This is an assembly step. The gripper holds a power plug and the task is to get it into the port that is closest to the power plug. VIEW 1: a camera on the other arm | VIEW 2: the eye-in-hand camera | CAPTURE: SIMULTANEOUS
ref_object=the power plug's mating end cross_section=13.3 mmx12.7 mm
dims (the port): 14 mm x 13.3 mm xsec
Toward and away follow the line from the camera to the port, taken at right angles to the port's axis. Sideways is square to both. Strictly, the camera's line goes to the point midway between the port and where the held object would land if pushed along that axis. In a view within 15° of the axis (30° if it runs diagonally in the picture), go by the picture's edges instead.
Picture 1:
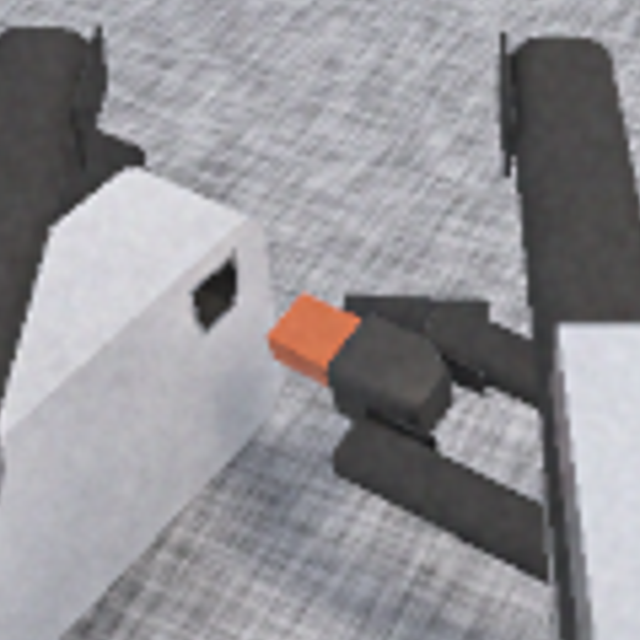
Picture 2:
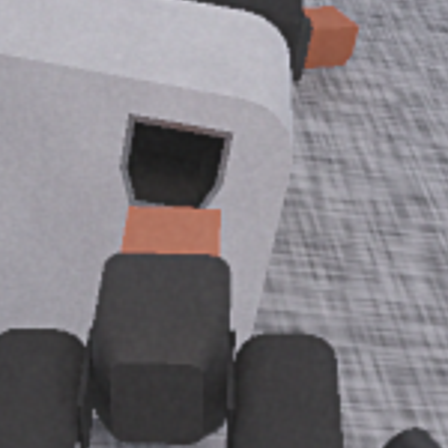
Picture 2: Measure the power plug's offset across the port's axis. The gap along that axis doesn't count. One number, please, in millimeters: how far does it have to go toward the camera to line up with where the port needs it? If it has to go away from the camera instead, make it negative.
+2.7 mm
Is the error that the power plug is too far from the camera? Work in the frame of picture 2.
Yes
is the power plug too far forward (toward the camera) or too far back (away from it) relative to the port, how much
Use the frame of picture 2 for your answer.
too far back, 2.7 mm
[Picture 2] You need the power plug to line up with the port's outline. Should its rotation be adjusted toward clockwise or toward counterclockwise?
It should be adjusted toward clockwise.
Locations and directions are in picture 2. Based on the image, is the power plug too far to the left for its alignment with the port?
No
